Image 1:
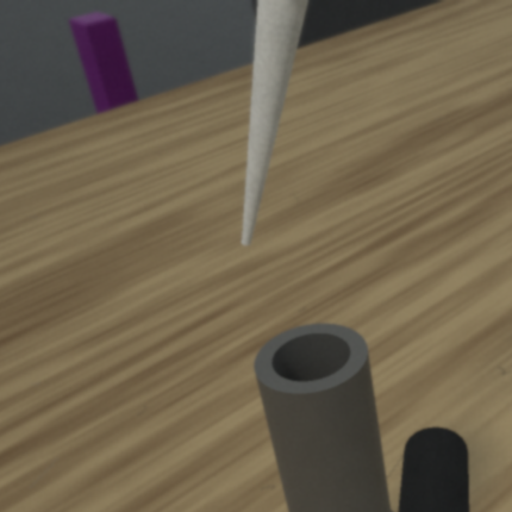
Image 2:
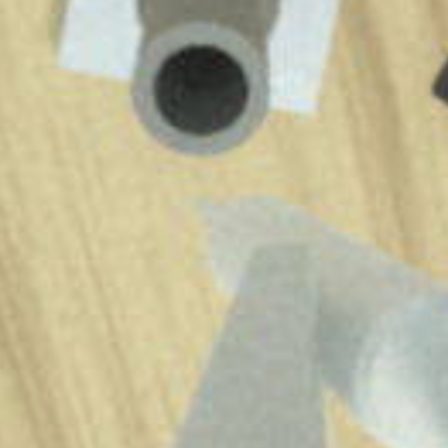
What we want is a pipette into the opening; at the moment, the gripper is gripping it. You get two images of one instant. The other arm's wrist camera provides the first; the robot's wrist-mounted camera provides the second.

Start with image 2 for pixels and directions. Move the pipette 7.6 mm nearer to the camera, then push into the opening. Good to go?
No. Swing the pipette's tail end 8.8° to the left and 16.0° further from the camera, pivoting on its tip. Then make that move, and push it straight in.
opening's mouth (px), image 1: (311, 356)
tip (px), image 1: (246, 243)
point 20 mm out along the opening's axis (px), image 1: (294, 268)
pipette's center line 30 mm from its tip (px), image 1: (271, 78)
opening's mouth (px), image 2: (200, 90)
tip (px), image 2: (197, 202)
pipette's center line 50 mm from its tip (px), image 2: (264, 252)
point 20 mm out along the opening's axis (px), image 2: (197, 132)
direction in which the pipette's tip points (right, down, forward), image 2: [-0.17, 0.00, 0.99]
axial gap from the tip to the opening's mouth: 28.2 mm
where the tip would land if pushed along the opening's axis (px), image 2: (201, 136)
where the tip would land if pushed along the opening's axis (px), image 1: (275, 371)
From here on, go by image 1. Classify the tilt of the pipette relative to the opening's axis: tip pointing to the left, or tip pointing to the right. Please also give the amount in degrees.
left, 17.5°
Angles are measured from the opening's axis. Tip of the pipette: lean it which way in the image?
Right
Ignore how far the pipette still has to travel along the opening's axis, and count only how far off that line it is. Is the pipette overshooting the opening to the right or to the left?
left
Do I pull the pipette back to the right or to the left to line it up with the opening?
right
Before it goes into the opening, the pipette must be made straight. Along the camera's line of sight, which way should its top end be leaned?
Away from the camera
